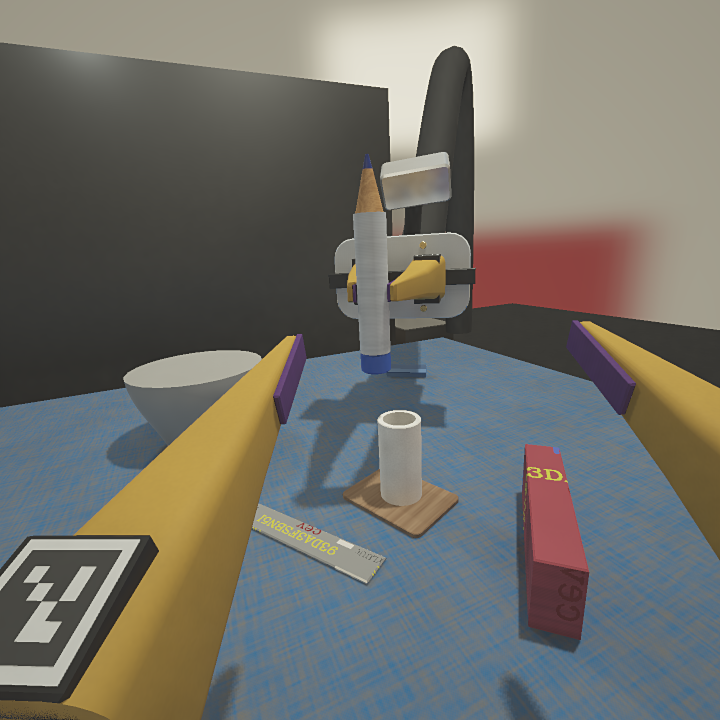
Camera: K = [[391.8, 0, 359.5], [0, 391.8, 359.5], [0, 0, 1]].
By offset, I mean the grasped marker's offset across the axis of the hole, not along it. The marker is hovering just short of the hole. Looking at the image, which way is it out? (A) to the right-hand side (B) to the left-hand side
B
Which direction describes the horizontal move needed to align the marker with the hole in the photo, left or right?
Right
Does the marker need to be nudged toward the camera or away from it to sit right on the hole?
Toward it
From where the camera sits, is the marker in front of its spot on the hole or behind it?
behind
